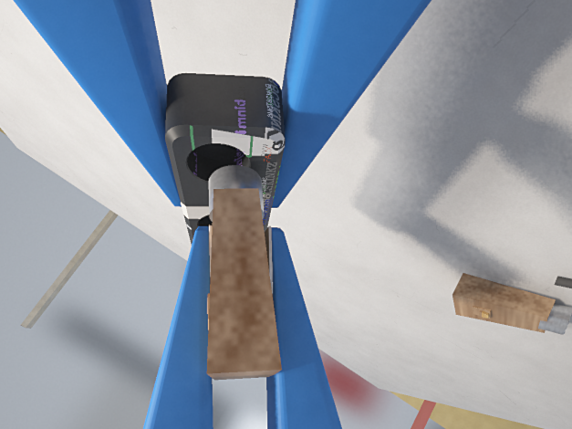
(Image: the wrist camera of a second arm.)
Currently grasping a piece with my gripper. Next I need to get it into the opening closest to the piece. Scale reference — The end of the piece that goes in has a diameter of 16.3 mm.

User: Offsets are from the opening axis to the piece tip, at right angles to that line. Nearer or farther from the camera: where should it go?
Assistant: nearer

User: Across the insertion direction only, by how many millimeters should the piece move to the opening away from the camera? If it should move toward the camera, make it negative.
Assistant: -4.5 mm

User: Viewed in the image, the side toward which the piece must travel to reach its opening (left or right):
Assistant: Left

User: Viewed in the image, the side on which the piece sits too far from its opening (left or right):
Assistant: Right
